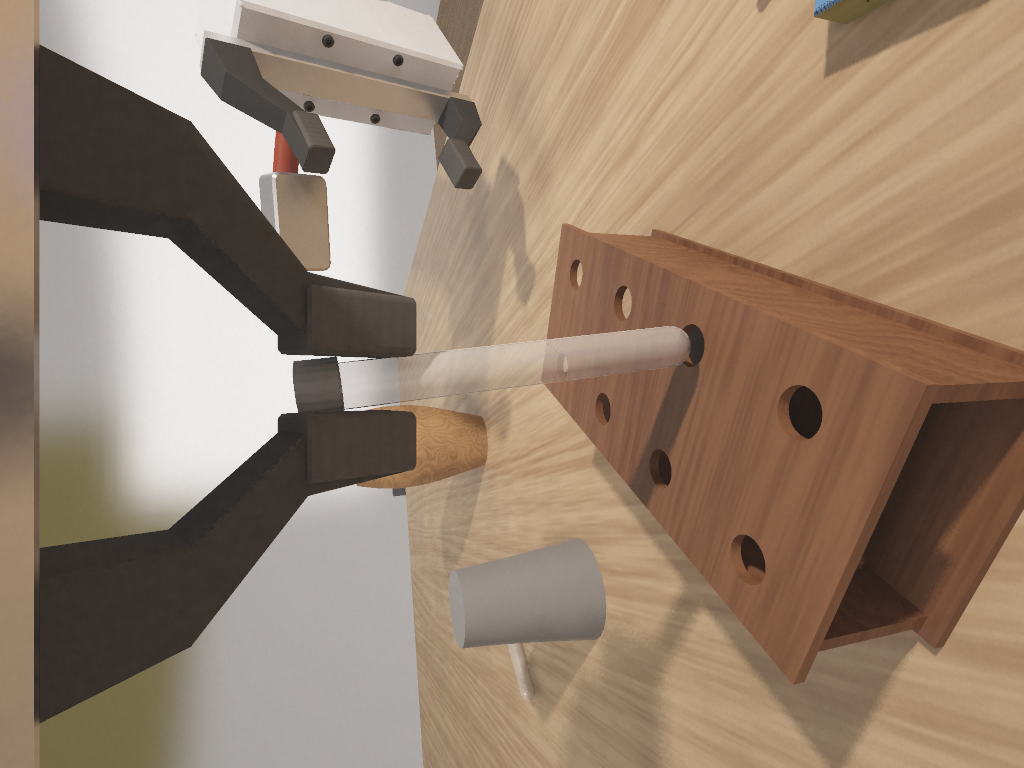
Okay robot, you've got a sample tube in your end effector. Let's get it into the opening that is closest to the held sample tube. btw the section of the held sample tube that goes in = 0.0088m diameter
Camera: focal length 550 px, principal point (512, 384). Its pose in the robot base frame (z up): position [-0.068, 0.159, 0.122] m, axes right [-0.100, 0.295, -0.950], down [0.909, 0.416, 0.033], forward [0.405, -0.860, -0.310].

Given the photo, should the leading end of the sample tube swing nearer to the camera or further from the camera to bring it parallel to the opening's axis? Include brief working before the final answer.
Leading end at (687, 344)
50 mm back along its center line: (459, 372)
If it were straight, that would be at (460, 347)
The difference has a component of 3.1 px further from the camera
At about 1.16 px/mm, that's 3.1 / 1.16 = 2.7 mm
Its tail end leans asin(2.7 / 50) = 3° that way, so its leading end points nearer to the camera
Answer: Further
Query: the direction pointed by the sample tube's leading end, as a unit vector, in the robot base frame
[-0.11, 0.02, -0.99]
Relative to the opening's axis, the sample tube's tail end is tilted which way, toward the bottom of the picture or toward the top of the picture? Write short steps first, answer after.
Leading end at (687, 344)
50 mm back along its center line: (459, 372)
If it were straight, that would be at (460, 347)
The difference has a component of 24.8 px toward the bottom of the picture
At about 5.25 px/mm, that's 24.8 / 5.25 = 4.7 mm
Its tail end leans asin(4.7 / 50) = 5° that way, so its leading end points toward the top of the picture
Answer: Down
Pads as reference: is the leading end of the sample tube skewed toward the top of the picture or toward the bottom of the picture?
Up
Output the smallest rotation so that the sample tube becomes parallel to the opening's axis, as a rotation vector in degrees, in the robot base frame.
[-1, -6, 0]
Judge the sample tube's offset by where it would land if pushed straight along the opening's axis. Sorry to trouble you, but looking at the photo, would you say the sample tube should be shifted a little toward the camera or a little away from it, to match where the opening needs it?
away
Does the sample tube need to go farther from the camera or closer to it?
Farther from the camera, by 3.0 mm.
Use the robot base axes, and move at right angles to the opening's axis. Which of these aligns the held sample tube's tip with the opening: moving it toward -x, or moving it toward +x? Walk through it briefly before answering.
Move toward the bottom of the picture ≈ 0.3 mm, along [0.93, 0.36, 0.00]
Move further from the camera ≈ 3.0 mm, along [0.36, -0.93, 0.00]
x: 0.3 × 0.93 + 3.0 × 0.36 = 1.4 mm
Answer: +x
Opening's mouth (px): (690, 345)
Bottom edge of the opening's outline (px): (690, 367)
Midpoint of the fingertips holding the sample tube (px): (398, 384)
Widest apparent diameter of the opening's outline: 43 px
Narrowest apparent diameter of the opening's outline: 27 px
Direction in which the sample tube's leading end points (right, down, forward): [0.96, -0.12, 0.25]
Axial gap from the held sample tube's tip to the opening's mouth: 3.1 mm
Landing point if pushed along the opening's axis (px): (699, 344)
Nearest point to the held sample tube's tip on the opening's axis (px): (678, 345)
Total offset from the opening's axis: 3.0 mm
